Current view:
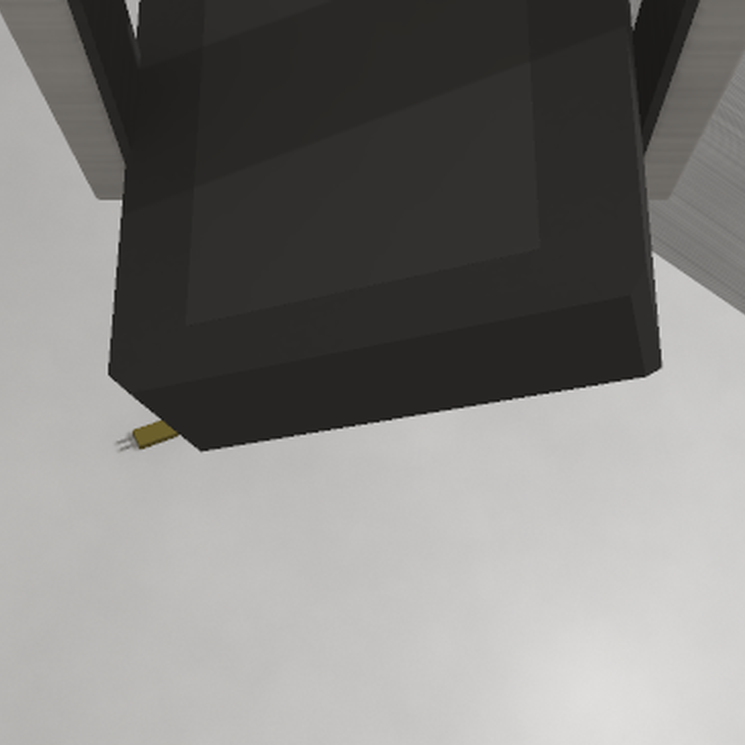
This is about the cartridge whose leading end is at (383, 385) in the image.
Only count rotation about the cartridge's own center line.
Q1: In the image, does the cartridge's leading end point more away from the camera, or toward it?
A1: Toward

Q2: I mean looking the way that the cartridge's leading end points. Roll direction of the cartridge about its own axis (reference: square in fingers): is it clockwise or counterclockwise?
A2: Clockwise

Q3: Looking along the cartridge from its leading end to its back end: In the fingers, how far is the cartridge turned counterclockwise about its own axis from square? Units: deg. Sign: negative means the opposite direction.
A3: 20

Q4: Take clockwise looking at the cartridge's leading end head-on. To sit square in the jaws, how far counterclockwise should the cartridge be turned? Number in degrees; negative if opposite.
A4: -20
